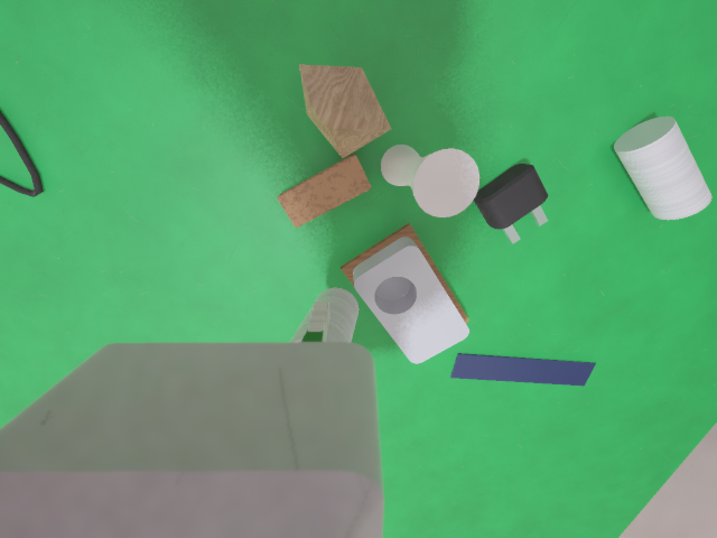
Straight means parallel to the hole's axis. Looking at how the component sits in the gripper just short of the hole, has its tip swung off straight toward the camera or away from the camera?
Its tip has swung 7° away from the camera.
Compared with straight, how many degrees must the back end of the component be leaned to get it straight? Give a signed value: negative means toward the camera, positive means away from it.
+7°
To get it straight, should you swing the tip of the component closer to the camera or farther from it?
closer
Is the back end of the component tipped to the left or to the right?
left
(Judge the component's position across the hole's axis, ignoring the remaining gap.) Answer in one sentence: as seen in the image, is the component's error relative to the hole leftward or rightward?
Its error is leftward.
